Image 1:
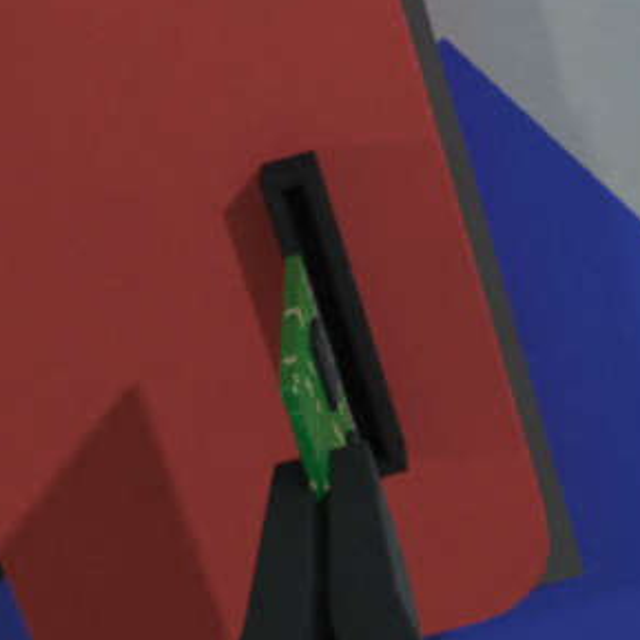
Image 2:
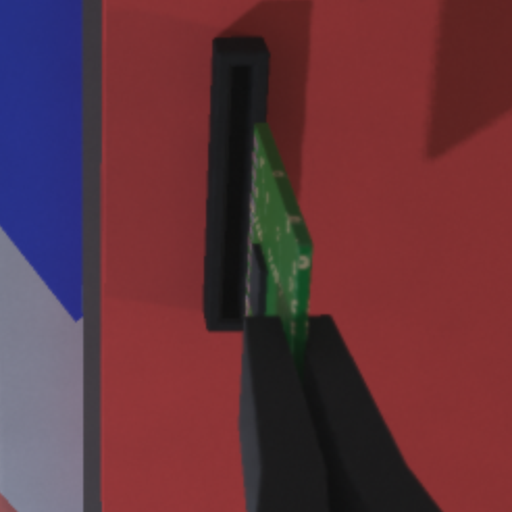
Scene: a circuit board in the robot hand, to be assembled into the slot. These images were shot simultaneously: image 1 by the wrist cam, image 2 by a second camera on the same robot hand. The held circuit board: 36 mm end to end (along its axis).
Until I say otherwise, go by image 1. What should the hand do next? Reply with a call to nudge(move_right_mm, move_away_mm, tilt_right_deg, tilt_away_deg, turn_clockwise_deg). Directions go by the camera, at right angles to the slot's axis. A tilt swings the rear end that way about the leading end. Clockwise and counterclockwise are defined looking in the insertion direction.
nudge(-0.4, -0.4, 0, 0, 0)
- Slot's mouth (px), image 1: [335, 331]
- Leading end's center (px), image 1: [339, 403]
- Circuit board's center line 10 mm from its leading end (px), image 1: [340, 440]
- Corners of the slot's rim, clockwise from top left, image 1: [279, 192], [302, 186], [388, 462], [367, 467]
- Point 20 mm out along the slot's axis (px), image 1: [336, 396]
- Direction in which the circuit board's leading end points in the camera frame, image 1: [-0.01, -0.34, 0.94]
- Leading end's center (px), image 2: [253, 259]
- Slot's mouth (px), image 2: [237, 198]
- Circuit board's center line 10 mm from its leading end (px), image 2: [263, 293]
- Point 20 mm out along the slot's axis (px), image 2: [254, 258]
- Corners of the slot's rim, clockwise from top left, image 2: [232, 67], [253, 67], [241, 320], [221, 320]
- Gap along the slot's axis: 21.1 mm
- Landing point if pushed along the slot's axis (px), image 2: [235, 195]
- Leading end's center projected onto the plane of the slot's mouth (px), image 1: [338, 333]
